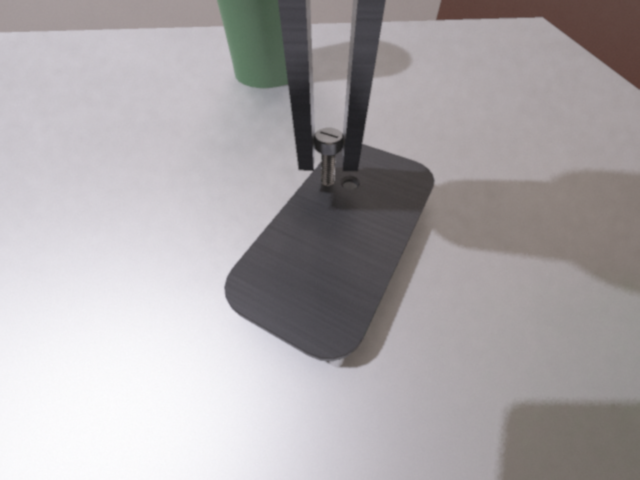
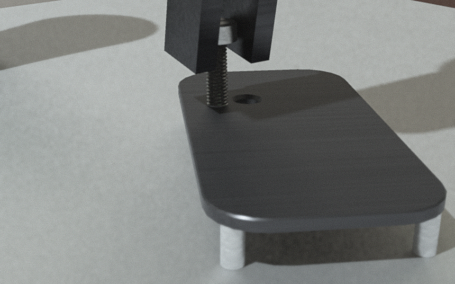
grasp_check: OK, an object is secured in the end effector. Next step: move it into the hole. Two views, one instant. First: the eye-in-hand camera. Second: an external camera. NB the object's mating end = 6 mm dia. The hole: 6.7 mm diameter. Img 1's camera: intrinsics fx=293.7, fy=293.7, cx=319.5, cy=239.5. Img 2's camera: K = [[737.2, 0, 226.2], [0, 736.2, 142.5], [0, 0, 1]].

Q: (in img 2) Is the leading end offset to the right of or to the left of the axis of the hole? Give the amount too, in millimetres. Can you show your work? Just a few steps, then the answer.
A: Leading end at (217, 104), hole at (247, 99)
Gap along the axis ≈ 0.3 mm
Pushed straight in, it lands at (217, 105)
Its miss has a component of 29.3 px to the left
Scale that way ≈ 3.58 px/mm
Offset = 29.3 / 3.58 = 8.2 mm
Answer: left, 8.2 mm
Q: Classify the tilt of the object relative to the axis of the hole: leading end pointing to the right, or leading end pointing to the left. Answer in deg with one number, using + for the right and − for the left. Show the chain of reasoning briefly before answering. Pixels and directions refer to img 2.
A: Leading end at (217, 104)
10 mm back along its center line: (216, 69)
If it were straight, that would be at (217, 69)
The difference has a component of 0.9 px to the left
At about 3.7 px/mm, that's 0.9 / 3.7 = 0.2 mm
Its tail end leans asin(0.2 / 10) = 1° that way, so its leading end points to the right
Answer: 1
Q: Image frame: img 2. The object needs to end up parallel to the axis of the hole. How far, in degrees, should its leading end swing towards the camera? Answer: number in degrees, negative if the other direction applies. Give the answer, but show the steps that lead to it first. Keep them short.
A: If it were straight, the object would be seen about 71° from end-on
It's seen about 73° from end-on
Its tail end leans 73 - 71 = 2° further from the camera, so its leading end points nearer to the camera
Answer: -2
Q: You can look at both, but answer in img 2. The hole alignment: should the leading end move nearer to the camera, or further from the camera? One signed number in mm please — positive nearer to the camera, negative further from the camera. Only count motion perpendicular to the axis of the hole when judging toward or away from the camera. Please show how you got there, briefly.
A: Img 2: leading end at (217, 104), hole at (247, 99)
Img 1: leading end at (327, 181), hole at (350, 182)
Let g be the gap along the axis, d the offset away from img 2's camera, and s the offset to the right in img 2
s ≈ -8.2 mm
In img 2 it looks -1.6 mm out along the axis: 0.95 g + 0.32 d + 0.01 s = -1.6
In img 1 it looks -9.9 mm across the axis (right is positive): 0.49 d + 0.87 s = -9.9
Solving: g = 0.3 mm, d = -5.6 mm
Answer: -5.6
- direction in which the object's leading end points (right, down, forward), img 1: [0.00, 0.62, 0.79]
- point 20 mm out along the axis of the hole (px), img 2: (248, 29)
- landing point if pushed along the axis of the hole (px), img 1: (327, 182)
